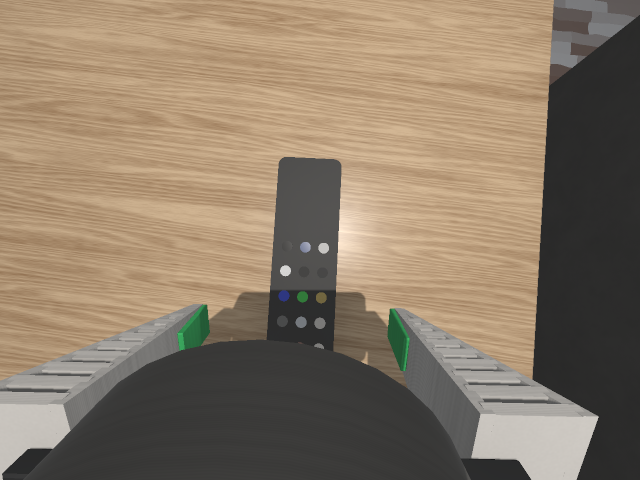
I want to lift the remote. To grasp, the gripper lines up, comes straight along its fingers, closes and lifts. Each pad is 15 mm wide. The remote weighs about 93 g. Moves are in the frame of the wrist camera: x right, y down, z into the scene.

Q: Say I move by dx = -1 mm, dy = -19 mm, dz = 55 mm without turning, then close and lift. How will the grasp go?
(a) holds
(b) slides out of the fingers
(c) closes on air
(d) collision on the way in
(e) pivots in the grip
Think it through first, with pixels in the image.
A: Open fingertips: [241, 267] and [366, 269]
Their height above the table: 9 mm
Way in: clear.
The fingers overlap it by 12 mm from their tips.
Width at the pads: 42 mm
Once gripped, the pads press on it head-on.
Weight: about 93 g
Center of mass: [304, 277]
The pads can hold that.
Answer: a

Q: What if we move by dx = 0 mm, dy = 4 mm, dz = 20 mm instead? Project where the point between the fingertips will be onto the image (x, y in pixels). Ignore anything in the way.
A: [301, 317]

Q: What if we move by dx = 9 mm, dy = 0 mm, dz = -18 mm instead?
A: [317, 334]

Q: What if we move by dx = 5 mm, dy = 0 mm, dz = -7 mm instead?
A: [308, 324]

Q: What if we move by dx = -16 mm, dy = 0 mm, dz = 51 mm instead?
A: [280, 297]

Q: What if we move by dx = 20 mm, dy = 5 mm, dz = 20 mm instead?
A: [338, 319]

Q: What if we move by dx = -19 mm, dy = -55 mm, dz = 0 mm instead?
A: [258, 205]
